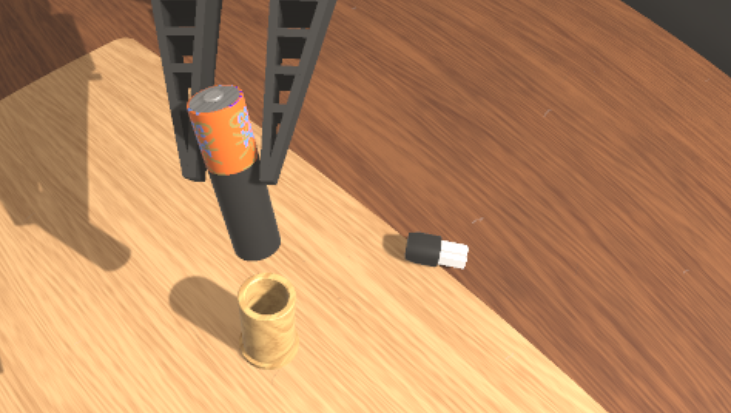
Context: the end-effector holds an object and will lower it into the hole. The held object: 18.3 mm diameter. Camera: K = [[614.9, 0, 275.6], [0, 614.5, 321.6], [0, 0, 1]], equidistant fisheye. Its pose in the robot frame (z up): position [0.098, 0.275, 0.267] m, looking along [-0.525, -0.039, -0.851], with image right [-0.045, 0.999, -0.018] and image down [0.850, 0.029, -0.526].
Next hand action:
Tilt the object's upper end 10 degrees right and 9 degrees closer to the camera, pivoting on its bottom. Move the object 2.4 mm right and 4.8 mm farther from the camera. Then guide it straight in.

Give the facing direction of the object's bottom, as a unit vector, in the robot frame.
[0.13, 0.18, -0.98]

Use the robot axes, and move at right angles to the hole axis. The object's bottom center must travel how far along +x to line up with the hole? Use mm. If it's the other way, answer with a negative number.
-5.0

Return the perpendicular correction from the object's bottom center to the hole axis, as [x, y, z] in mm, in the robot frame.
[-5.0, 1.9, 0.0]
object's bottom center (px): (257, 244)
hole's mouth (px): (266, 295)
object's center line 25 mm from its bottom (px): (242, 194)
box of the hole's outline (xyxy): [244, 278, 288, 313]
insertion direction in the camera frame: [0.02, 0.53, 0.85]
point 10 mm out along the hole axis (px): (265, 282)
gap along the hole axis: 41.7 mm
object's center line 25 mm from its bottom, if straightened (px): (254, 200)
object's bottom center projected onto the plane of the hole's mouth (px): (261, 305)
